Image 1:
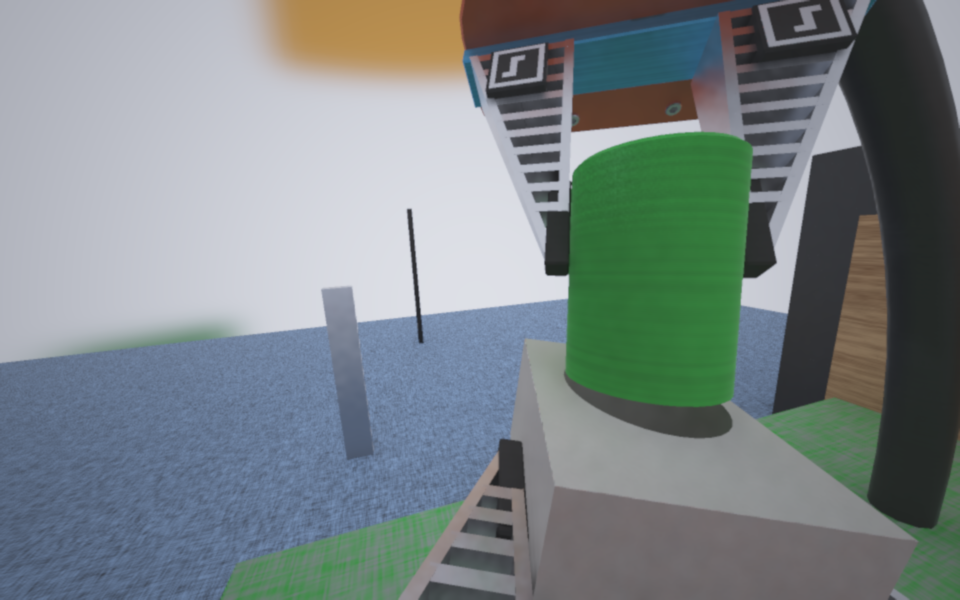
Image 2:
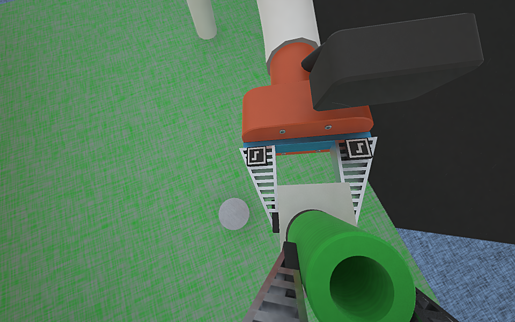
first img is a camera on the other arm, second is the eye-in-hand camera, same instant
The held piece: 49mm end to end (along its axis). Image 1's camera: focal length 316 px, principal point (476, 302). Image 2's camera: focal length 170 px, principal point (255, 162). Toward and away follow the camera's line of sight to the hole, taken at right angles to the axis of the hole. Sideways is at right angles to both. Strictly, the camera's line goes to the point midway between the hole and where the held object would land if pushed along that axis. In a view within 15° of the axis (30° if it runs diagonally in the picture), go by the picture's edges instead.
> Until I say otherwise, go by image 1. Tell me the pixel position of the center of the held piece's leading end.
(640, 377)
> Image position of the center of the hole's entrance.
(639, 389)
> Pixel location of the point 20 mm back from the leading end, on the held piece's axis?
(645, 292)
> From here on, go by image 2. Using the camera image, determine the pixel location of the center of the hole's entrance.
(314, 238)
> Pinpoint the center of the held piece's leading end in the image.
(316, 239)
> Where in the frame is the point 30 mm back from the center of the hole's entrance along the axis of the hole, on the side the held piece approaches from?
(325, 249)
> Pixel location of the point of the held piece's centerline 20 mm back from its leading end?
(328, 253)
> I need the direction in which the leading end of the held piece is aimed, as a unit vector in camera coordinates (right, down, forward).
[0.06, 0.13, 0.99]
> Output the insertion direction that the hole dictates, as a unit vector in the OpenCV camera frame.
[0.17, 0.27, 0.95]
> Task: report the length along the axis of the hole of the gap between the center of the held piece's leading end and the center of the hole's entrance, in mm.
3.2
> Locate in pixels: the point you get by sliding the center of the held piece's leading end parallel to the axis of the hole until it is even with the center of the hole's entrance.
(315, 239)
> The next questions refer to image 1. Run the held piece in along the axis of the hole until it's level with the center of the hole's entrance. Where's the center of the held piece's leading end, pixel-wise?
(637, 389)
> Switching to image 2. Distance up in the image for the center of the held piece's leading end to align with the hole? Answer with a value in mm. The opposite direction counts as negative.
0.1
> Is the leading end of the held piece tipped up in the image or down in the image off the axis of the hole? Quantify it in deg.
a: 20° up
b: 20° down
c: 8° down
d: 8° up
d
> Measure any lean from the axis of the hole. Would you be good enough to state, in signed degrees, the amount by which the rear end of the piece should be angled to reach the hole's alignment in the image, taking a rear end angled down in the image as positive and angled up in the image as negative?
-8°
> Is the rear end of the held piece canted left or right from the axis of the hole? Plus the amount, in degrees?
6° right
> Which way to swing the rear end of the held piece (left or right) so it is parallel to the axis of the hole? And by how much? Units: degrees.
6° left
